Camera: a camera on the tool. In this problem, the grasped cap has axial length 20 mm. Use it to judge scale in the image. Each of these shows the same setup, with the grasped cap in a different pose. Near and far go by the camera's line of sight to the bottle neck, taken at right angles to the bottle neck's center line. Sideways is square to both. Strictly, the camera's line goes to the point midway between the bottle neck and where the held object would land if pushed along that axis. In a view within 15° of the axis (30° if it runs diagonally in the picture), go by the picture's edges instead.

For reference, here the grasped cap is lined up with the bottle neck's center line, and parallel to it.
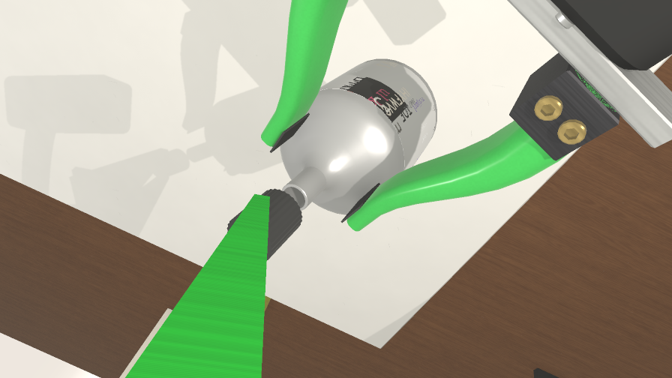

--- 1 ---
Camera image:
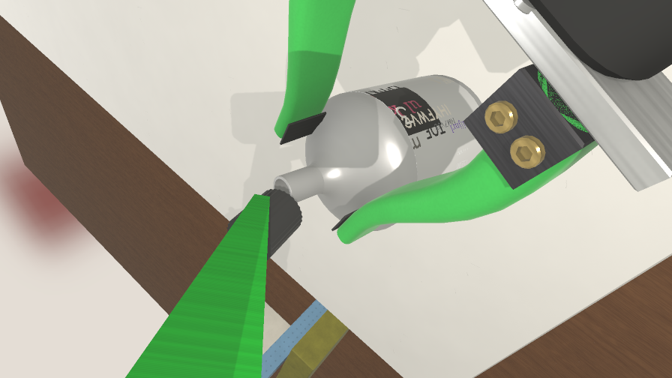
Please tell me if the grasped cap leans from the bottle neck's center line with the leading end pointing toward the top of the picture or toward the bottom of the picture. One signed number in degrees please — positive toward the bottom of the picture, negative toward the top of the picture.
-15.3

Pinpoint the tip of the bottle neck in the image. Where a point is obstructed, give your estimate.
(282, 191)

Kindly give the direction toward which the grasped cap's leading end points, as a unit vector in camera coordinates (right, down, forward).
[0.44, -0.47, 0.77]

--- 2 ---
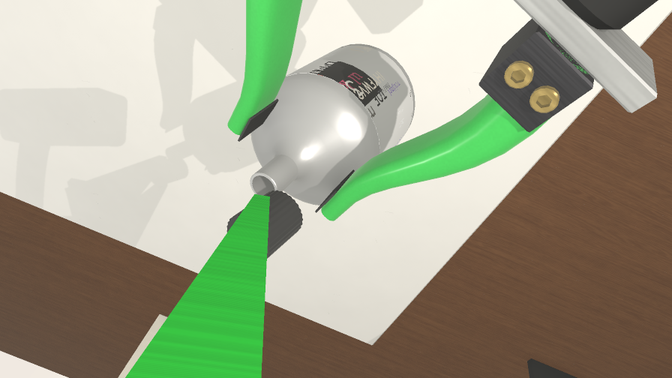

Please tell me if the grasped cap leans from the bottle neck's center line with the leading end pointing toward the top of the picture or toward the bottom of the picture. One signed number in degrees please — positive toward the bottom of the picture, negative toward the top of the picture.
+6.0

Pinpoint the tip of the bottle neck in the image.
(263, 187)

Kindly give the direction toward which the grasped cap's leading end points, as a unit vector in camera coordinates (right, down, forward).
[0.48, -0.41, 0.78]
